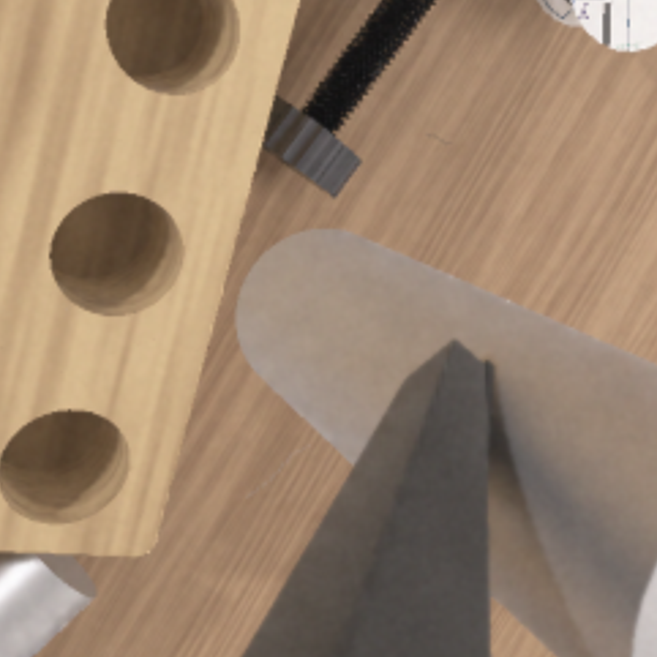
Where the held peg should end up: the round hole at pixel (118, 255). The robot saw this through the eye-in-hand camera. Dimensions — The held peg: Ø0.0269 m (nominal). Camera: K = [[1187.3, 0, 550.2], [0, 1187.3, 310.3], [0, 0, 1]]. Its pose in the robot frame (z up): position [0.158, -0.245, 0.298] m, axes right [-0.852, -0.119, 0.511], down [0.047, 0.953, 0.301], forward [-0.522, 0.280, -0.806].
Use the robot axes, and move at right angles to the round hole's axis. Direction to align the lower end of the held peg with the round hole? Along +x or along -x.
+x
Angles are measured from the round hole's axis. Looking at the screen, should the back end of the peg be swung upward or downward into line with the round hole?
downward
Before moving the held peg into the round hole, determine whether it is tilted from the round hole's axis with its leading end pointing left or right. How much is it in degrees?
2.4 degrees right
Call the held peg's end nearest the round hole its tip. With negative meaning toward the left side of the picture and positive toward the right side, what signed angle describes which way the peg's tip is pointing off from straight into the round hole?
+2.4°
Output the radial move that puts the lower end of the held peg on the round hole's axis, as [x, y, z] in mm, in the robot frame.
[12.3, 13.6, 0.0]
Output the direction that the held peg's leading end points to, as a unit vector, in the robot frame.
[-0.06, 0.11, -0.99]
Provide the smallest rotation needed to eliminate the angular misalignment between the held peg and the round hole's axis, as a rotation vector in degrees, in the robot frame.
[-6, -3, 0]
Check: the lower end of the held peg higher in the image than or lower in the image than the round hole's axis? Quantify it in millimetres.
11.7 mm higher
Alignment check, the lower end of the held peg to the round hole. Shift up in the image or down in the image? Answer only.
down
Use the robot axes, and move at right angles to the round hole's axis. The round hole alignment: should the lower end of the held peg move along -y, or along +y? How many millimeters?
13.6 mm +y
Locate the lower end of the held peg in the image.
(322, 314)
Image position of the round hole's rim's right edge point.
(183, 245)
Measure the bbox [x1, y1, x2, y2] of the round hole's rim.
[49, 192, 183, 316]
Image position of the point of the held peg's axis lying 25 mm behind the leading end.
(378, 350)
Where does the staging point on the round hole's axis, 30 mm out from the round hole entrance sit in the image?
(152, 296)
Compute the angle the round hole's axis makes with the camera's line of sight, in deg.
19.3
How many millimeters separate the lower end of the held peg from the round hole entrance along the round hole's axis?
85.7 mm
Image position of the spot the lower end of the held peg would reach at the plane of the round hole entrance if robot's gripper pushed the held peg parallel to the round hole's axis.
(179, 192)
